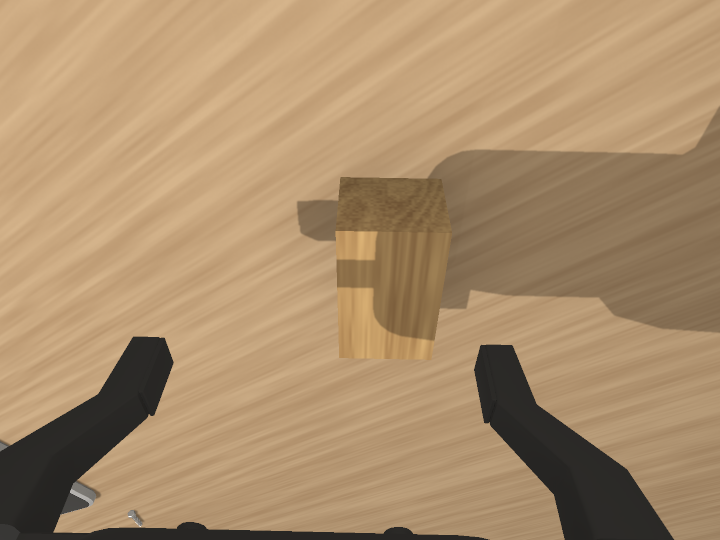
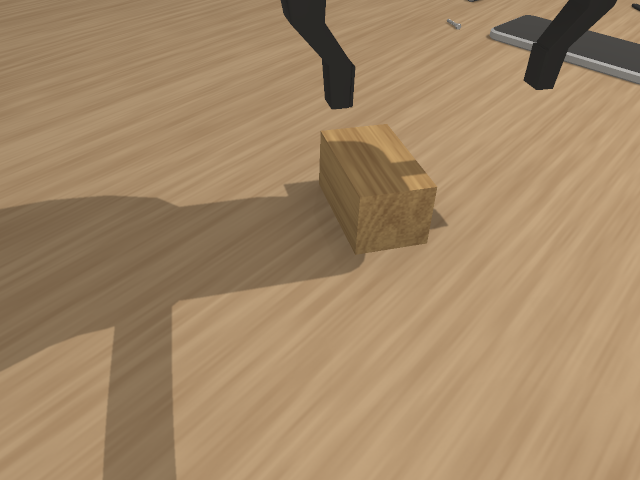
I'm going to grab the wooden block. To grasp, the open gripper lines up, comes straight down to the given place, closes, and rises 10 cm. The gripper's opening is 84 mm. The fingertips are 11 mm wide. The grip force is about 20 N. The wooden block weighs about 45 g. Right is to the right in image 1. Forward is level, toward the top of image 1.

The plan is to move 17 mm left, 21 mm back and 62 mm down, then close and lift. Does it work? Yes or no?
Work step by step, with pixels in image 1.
Open fingertips: [187, 261] and [400, 266]
Their height above the table: 10 mm
Way in: a finger hits the wooden block at [404, 297].
Answer: No
